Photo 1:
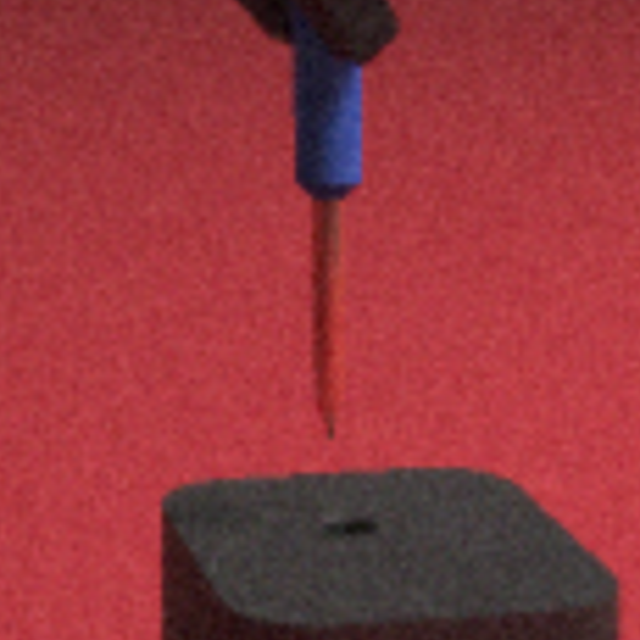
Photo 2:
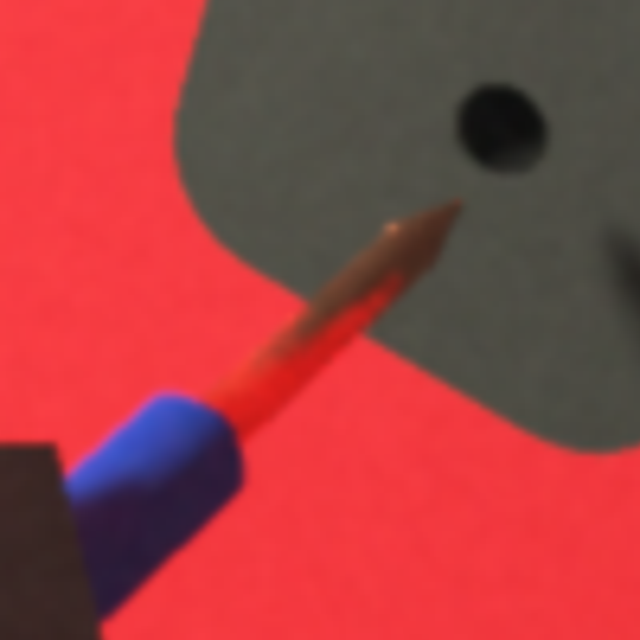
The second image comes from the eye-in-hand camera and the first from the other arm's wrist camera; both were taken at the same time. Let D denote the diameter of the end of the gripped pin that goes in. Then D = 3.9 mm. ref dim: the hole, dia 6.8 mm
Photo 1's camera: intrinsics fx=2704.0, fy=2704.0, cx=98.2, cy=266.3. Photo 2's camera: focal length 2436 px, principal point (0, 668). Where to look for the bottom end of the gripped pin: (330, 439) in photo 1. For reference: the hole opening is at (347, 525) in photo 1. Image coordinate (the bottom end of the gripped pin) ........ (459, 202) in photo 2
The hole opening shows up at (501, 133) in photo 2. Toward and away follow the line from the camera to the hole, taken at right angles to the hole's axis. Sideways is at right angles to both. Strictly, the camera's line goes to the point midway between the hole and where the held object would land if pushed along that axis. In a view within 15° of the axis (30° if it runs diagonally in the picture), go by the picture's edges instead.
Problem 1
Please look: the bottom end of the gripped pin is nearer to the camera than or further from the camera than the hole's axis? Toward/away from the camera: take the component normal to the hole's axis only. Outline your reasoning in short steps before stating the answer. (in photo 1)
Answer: Photo 1: tip at (330, 439), hole at (347, 525)
Photo 2: tip at (459, 202), hole at (501, 133)
Let g be the gap along the axis, d the offset away from photo 1's camera, and s the offset to the right in photo 1
s ≈ -2.2 mm
In photo 1 it looks 10.2 mm out along the axis: 0.95 g + 0.31 d = 10.2
In photo 2 it looks 4.9 mm out along the axis: 0.56 g + 0.81 d + 0.17 s = 4.9
Solving: g = 11.1 mm, d = -1.2 mm
Final answer: nearer

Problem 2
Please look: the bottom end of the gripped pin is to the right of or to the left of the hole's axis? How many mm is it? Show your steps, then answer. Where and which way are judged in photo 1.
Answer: Tip at (330, 439), hole at (347, 525)
Gap along the axis ≈ 11.1 mm
Pushed straight in, it lands at (329, 528)
Its miss has a component of 18.7 px to the left
Scale that way ≈ 8.37 px/mm
Offset = 18.7 / 8.37 = 2.2 mm
Final answer: left, 2.2 mm

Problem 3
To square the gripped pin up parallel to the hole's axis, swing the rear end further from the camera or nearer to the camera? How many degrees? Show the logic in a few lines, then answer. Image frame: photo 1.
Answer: If it were straight, the gripped pin would be seen about 74° from end-on
It's seen about 82° from end-on
Its rear end leans 82 - 74 = 8° further from the camera, so its tip points nearer to the camera
Final answer: nearer, 8 deg

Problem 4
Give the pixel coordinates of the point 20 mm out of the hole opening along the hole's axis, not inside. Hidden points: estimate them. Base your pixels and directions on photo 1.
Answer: (350, 364)

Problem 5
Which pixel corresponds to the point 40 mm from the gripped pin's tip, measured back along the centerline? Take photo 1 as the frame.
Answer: (327, 102)

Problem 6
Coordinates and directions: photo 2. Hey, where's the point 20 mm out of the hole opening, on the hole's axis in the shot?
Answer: (360, 243)

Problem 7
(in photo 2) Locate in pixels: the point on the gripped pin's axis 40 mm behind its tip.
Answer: (99, 536)

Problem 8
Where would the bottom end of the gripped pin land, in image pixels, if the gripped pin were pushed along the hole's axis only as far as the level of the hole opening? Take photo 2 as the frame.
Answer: (534, 142)

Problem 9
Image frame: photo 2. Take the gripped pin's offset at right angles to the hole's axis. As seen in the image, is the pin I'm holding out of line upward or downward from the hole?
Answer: downward

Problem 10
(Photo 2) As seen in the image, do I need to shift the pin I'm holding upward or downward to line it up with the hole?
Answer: upward

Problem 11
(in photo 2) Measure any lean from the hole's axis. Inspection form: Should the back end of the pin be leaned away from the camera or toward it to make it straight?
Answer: The back end should be leaned 8° toward the camera.

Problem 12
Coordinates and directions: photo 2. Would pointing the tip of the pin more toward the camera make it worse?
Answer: Yes
